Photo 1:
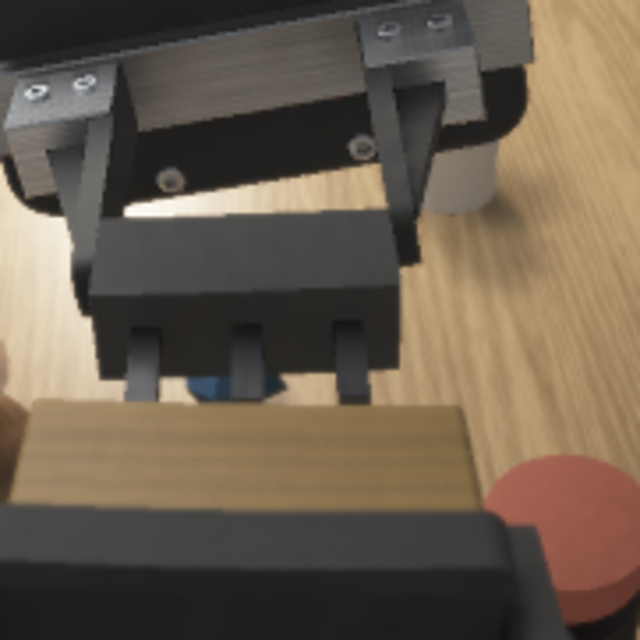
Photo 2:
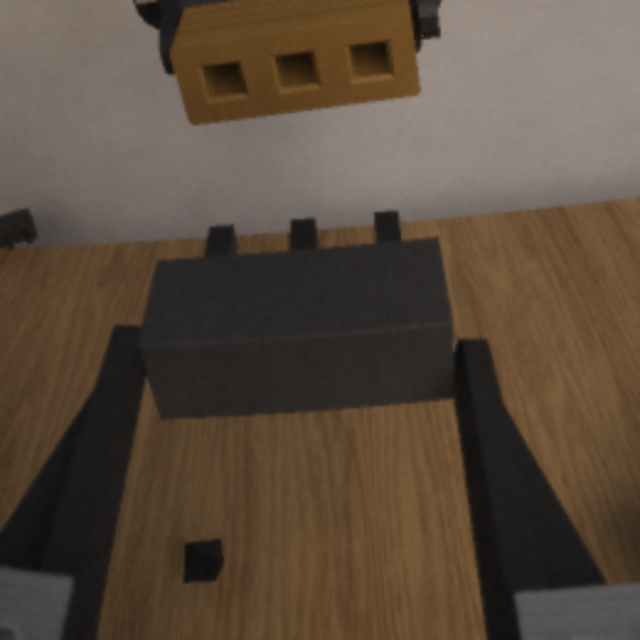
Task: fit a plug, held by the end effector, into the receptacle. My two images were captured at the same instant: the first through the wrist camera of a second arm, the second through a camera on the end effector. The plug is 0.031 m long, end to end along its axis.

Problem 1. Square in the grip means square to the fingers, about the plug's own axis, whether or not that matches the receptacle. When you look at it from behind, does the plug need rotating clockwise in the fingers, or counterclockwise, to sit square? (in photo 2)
clockwise
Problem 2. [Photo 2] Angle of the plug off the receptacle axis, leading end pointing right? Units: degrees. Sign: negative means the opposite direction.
0
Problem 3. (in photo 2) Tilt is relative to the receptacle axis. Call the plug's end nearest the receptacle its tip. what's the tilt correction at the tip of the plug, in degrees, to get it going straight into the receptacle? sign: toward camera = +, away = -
+4°
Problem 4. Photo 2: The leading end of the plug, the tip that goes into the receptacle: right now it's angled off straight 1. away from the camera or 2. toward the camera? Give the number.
1
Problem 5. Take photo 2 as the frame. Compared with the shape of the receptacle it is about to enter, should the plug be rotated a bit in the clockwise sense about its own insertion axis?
No
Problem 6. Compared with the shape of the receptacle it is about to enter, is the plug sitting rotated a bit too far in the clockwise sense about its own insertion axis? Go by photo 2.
Yes
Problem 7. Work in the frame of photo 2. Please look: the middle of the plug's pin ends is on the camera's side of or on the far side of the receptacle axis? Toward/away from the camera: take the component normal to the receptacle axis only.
far side
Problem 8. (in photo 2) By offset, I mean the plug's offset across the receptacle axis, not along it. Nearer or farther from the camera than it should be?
farther
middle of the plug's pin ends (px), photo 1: [248, 410]
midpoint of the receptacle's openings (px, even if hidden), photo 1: [246, 468]
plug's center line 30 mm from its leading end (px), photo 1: [246, 257]
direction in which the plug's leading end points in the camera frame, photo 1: [0.03, 0.47, -0.88]
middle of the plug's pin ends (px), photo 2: [304, 228]
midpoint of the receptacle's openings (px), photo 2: [295, 72]
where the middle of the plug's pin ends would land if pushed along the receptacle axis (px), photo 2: [308, 134]
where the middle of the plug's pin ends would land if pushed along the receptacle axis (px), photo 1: [246, 563]
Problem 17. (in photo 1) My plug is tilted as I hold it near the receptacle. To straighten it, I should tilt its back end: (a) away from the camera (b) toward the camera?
a
